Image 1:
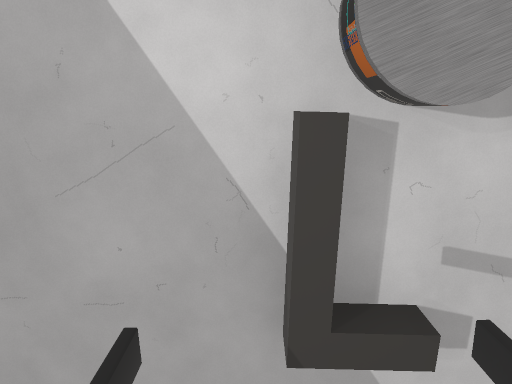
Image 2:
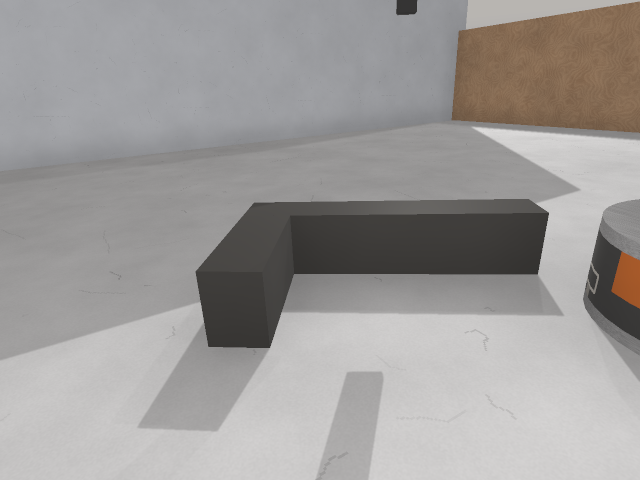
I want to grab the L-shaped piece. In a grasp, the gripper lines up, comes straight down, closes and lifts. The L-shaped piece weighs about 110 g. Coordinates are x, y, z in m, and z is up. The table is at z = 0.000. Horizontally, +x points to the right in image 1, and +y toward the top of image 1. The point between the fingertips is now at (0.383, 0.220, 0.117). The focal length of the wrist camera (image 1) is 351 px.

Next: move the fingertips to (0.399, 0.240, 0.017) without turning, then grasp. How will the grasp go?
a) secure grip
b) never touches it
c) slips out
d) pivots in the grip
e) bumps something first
a

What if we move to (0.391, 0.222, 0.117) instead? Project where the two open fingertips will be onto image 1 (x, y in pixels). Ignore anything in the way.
(173, 334) and (507, 327)
